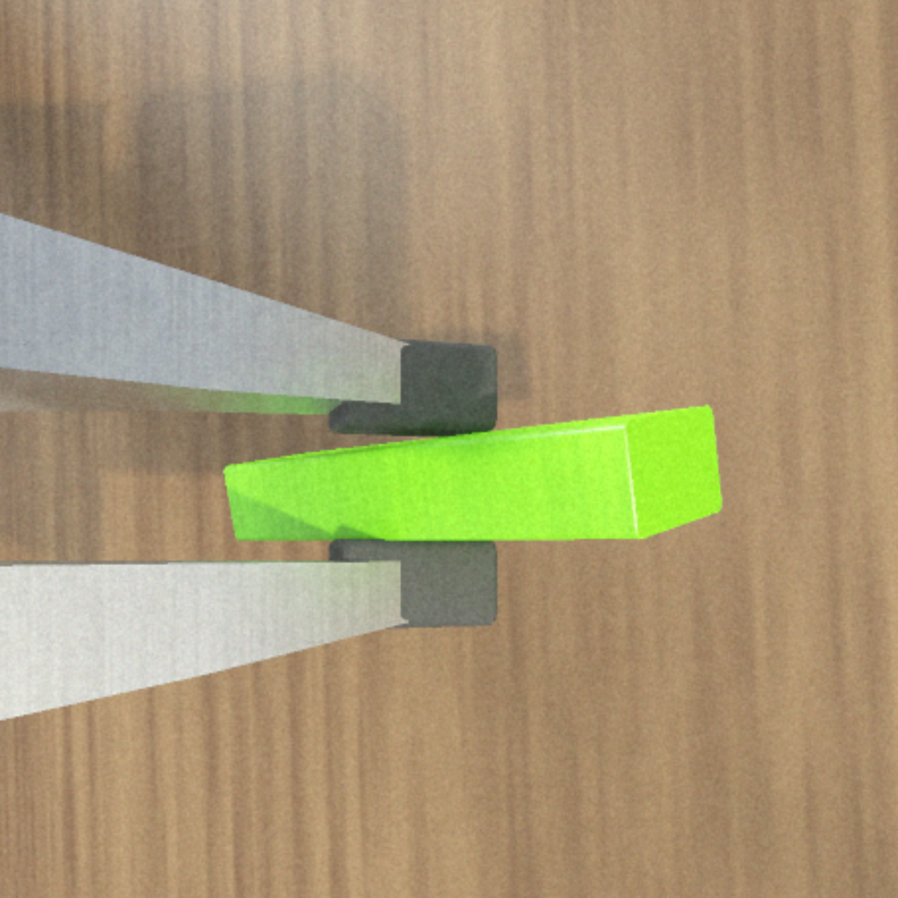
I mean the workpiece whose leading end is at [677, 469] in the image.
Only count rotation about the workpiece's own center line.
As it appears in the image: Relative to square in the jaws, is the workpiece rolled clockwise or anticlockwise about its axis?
Anticlockwise
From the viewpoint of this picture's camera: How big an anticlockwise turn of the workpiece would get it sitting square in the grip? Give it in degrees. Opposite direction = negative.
-11
